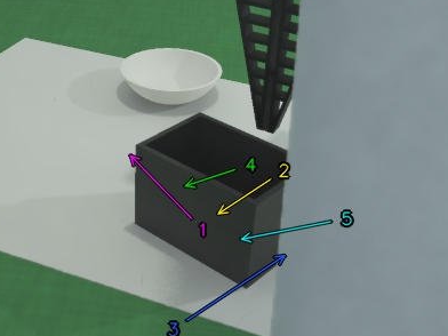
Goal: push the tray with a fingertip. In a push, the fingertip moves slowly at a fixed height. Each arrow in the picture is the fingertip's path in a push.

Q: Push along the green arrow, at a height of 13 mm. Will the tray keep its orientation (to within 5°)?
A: No.
